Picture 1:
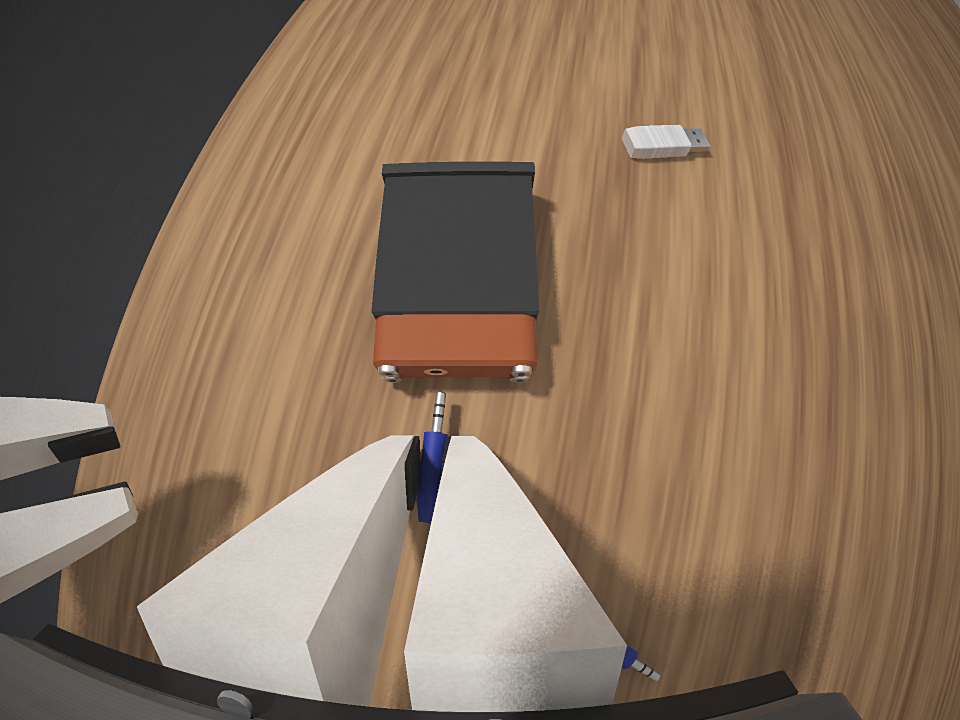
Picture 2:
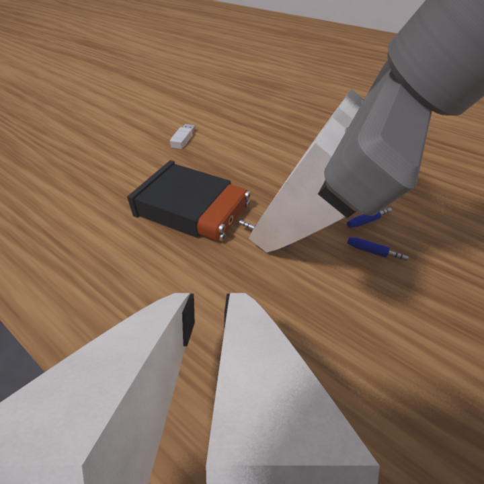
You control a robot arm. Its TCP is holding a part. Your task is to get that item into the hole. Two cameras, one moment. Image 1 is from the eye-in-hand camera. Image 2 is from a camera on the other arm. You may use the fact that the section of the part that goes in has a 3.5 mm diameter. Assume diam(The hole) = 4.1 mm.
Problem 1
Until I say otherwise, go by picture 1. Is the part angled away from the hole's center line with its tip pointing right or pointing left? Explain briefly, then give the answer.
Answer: Tip at (441, 392)
30 mm back along its center line: (430, 482)
If it were straight, that would be at (439, 483)
The difference has a component of 9.0 px left
At about 3.11 px/mm, that's 9.0 / 3.11 = 2.9 mm
Its tail end leans asin(2.9 / 30) = 6° that way, so its tip points right
So: right
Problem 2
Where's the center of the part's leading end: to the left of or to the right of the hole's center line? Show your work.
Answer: Tip at (441, 392), hole at (435, 371)
Gap along the axis ≈ 6.8 mm
Pushed straight in, it lands at (441, 372)
Its miss has a component of 5.8 px right
Scale that way ≈ 2.98 px/mm
Offset = 5.8 / 2.98 = 1.9 mm
So: right
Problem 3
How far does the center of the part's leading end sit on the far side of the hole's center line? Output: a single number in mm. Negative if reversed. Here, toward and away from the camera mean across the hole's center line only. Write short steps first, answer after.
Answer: Picture 1: tip at (441, 392), hole at (435, 371)
Picture 2: tip at (239, 221), hole at (230, 220)
Let g be the gap along the axis, d the offset away from picture 1's camera, and s the offset to the right in picture 1
s ≈ 1.9 mm
In picture 1 it looks 6.7 mm out along the axis: 0.96 g + 0.26 d = 6.7
In picture 2 it looks -0.9 mm across the axis (down is positive): 0.75 d - 0.66 s = -0.9
Solving: g = 6.9 mm, d = 0.5 mm
So: 0.5
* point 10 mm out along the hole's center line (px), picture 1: (435, 401)
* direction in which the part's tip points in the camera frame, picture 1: [0.10, -0.95, 0.29]
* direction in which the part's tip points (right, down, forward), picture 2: [-0.85, -0.39, 0.36]
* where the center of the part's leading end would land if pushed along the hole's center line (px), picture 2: (232, 219)
